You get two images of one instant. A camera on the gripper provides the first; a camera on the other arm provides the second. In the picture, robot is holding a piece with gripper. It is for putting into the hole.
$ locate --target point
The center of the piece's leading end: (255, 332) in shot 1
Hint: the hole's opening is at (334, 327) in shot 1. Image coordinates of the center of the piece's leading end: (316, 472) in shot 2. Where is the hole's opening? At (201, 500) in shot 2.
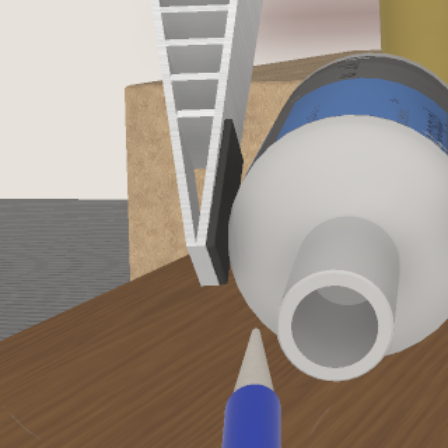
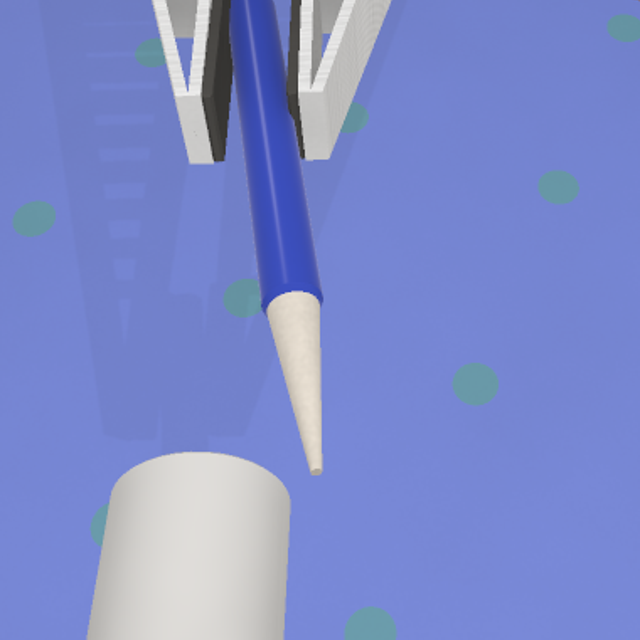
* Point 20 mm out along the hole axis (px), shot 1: (320, 391)
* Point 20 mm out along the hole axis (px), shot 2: (217, 350)
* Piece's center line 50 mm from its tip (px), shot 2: (271, 156)
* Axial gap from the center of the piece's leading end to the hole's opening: 2 mm
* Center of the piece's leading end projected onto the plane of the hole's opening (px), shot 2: (315, 491)
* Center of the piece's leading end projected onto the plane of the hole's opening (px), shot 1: (258, 325)

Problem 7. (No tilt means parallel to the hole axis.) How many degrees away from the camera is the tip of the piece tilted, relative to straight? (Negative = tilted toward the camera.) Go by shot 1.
3°

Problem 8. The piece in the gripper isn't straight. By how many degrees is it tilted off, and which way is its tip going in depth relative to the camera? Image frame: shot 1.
3°, tip away from the camera

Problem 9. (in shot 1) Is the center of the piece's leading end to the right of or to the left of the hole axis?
Left

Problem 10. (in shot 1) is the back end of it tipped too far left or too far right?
right
